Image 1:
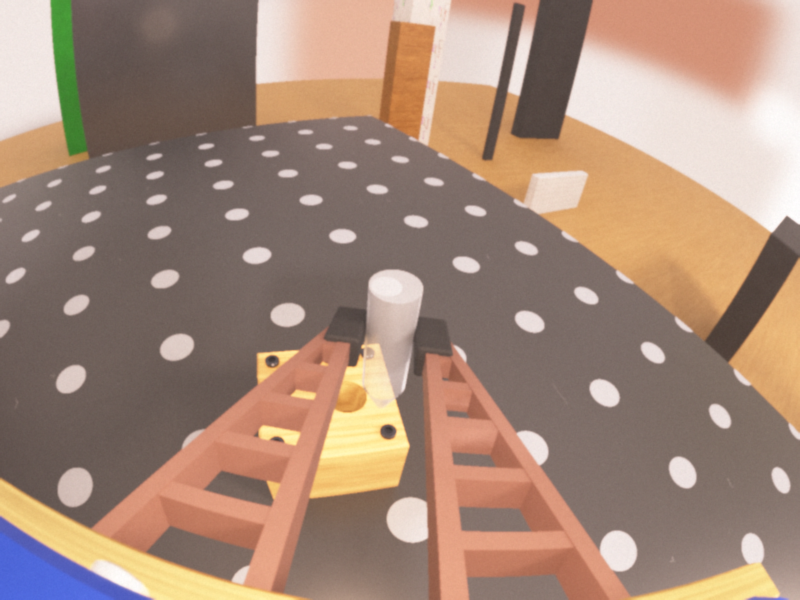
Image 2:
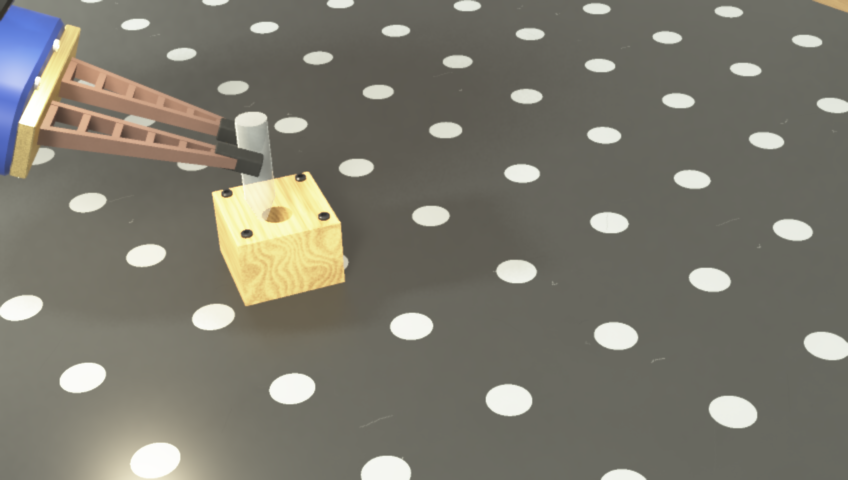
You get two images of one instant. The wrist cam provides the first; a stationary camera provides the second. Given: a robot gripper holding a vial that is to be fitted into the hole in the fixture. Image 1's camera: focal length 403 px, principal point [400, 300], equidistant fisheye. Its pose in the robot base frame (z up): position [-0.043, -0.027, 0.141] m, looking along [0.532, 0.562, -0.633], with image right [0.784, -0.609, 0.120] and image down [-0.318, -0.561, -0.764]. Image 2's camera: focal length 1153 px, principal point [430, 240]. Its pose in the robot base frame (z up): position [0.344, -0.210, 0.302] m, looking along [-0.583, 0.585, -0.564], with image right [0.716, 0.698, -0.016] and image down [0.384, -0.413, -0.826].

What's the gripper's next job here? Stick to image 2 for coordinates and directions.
Move the vial 6 mm right and 11 mm away from the camera. Then guide it straight in.
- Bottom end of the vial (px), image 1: [380, 404]
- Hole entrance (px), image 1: [347, 396]
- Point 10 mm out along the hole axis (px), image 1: [347, 377]
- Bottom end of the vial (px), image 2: [262, 219]
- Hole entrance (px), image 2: [276, 214]
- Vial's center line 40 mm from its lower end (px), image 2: [252, 135]
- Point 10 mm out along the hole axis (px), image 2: [274, 194]
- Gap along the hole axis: 5 mm
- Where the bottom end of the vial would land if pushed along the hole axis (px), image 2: [264, 229]
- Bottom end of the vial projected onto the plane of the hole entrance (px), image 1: [379, 413]
